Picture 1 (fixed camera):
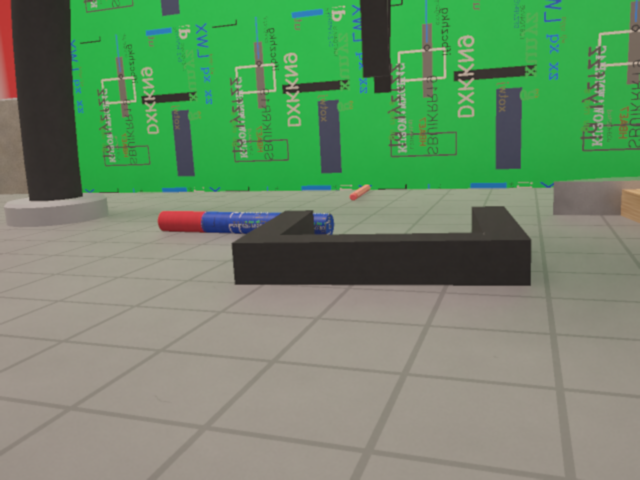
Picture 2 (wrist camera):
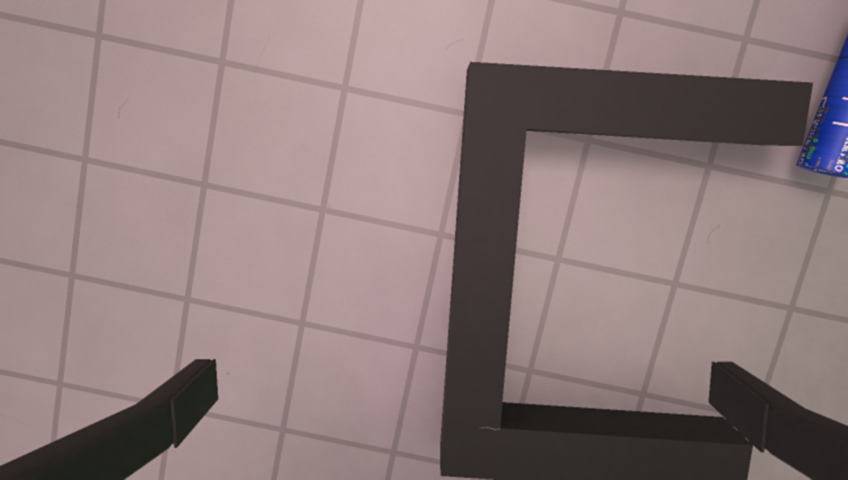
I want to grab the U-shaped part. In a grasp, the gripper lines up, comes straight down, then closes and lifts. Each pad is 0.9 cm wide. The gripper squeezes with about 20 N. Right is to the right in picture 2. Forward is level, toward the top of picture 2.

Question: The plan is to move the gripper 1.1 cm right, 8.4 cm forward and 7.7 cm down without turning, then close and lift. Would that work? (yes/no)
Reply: no

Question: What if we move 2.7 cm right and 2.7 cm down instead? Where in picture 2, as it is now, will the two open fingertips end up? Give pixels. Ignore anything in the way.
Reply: (358, 338) and (766, 340)

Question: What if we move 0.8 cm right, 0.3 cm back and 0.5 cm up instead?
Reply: (249, 403) and (759, 406)

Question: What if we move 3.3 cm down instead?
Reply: (263, 330) and (652, 331)

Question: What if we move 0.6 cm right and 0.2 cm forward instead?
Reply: (246, 371) and (740, 373)

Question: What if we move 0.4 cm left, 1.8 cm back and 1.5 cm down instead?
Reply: (227, 424) and (658, 427)

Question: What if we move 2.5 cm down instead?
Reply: (253, 340) and (664, 342)
